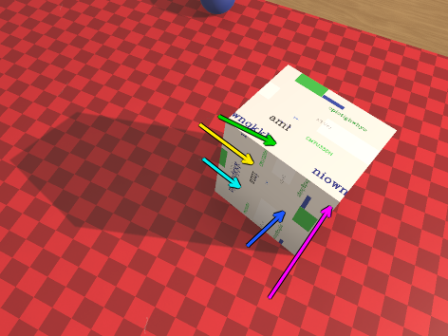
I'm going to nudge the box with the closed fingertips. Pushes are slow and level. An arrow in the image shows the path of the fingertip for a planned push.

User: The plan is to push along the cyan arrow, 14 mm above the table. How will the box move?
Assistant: It slides, and turns counterclockwise by about 20° (seen from above).
